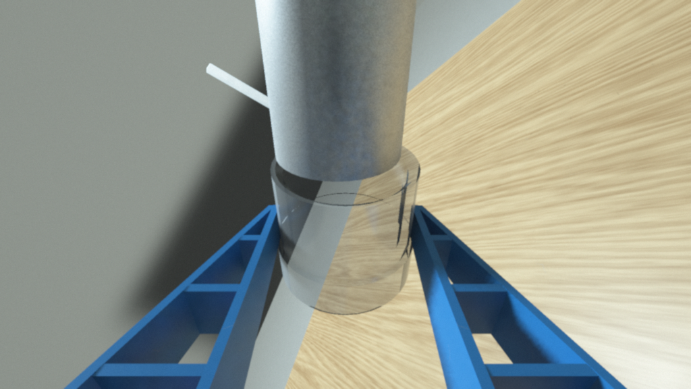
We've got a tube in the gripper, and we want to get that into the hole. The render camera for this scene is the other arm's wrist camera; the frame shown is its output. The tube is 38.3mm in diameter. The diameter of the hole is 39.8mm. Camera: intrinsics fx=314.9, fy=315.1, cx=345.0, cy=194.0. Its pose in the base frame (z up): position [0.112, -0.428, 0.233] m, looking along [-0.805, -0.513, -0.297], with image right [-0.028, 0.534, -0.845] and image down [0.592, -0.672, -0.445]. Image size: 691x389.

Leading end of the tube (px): [338, 150]
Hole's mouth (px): [345, 162]
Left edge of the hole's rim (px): [282, 163]
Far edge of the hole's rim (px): [344, 136]
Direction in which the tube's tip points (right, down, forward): [0.00, 0.85, 0.53]
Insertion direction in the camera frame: [0.00, 0.82, 0.58]
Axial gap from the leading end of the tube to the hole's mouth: 3.9 mm
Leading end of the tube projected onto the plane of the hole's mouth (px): [338, 161]

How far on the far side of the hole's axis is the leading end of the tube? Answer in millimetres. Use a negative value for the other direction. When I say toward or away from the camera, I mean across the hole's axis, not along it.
0.7

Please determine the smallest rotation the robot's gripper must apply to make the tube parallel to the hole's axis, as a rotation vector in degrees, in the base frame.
[0, 2, -2]

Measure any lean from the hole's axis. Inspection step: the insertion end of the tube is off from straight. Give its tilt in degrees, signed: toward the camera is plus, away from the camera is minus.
2.9°

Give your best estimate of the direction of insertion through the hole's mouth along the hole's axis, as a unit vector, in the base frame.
[0.02, -0.84, -0.53]

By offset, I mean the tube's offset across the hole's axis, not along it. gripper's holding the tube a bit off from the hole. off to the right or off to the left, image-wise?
to the left

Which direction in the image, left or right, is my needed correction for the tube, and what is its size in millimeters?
Right, 2.2 mm

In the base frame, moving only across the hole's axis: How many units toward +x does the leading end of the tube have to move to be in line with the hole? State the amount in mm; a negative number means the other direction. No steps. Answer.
0.6
